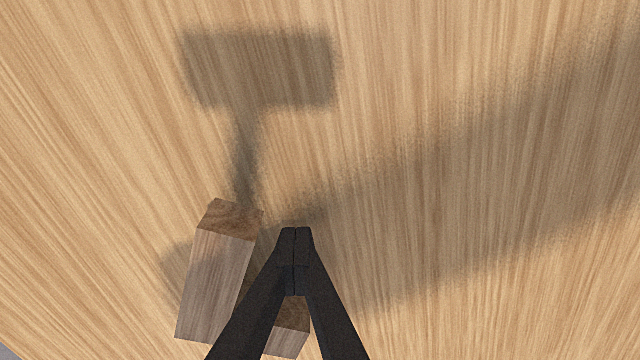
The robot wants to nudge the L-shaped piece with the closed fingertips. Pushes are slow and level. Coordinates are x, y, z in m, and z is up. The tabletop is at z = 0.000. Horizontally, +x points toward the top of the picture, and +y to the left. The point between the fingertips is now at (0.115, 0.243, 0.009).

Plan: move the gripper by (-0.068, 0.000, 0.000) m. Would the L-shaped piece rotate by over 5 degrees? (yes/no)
yes
